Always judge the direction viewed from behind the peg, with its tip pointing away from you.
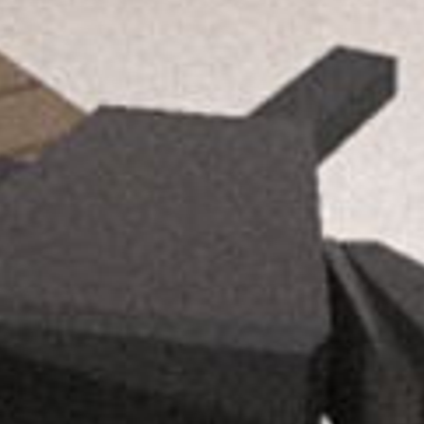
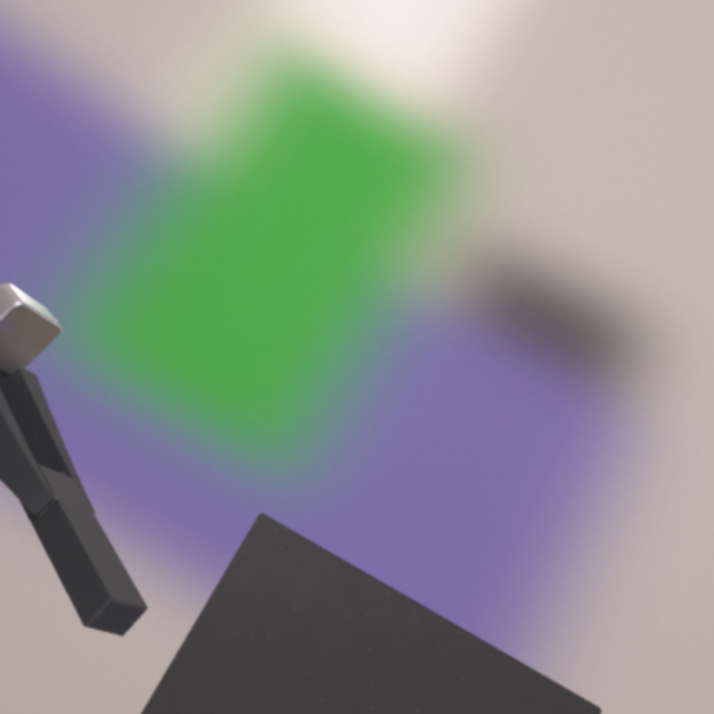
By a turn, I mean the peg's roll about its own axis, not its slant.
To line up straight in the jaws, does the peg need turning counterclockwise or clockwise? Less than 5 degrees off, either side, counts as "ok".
ok
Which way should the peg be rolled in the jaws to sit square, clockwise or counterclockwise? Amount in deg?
Counterclockwise, 4 degrees
